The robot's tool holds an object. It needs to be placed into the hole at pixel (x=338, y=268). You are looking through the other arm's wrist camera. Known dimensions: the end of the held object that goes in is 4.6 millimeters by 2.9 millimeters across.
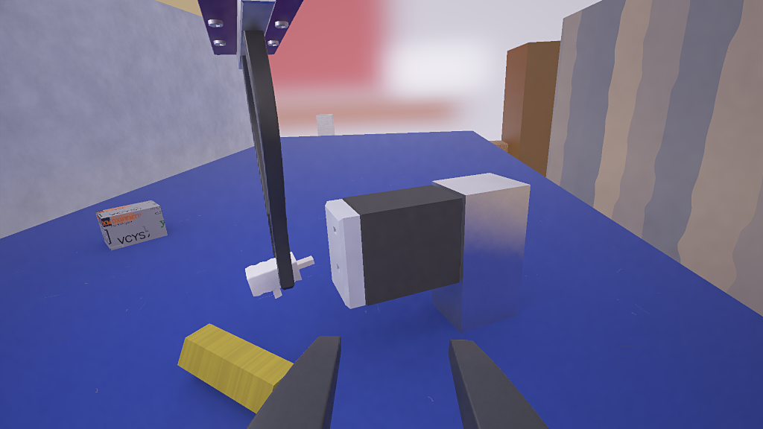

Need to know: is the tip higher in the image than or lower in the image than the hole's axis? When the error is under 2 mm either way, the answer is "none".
higher

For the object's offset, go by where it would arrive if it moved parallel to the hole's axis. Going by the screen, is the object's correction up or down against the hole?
The correction is down on the screen.

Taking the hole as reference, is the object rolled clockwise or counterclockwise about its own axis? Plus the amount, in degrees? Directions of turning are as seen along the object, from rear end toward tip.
Can't tell exactly from this view: somewhere between 45° clockwise and 6° counterclockwise. A closer look or another angle would help.

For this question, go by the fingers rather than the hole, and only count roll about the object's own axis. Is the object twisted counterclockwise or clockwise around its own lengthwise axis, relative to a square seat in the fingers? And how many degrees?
Can't tell exactly from this view: probably between 34° clockwise and 17° counterclockwise. I'd look again from closer, or from another side.

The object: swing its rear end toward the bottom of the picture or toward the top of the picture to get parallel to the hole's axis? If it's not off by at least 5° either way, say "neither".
up

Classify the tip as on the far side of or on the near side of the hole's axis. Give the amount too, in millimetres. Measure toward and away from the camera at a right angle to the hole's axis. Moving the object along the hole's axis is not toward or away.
Unclear from this view: probably between 5.0 mm to the near side and 7.0 mm to the far side. A closer look or another angle would help.

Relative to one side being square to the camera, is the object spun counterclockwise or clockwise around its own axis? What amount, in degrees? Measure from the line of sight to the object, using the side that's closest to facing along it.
Unclear from this view: somewhere between 49° clockwise and 2° counterclockwise. A closer look or another angle would help.

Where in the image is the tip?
(313, 259)

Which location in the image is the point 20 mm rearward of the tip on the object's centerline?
(273, 273)

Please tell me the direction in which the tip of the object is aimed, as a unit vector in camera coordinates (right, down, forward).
[0.90, -0.30, 0.32]

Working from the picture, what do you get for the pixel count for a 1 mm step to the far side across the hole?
0.4

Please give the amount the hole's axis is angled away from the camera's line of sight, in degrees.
79

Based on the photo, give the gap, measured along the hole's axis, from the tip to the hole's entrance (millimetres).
12.4

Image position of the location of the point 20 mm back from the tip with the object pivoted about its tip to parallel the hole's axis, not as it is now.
(271, 267)

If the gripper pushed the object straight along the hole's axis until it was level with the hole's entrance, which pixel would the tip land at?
(337, 254)
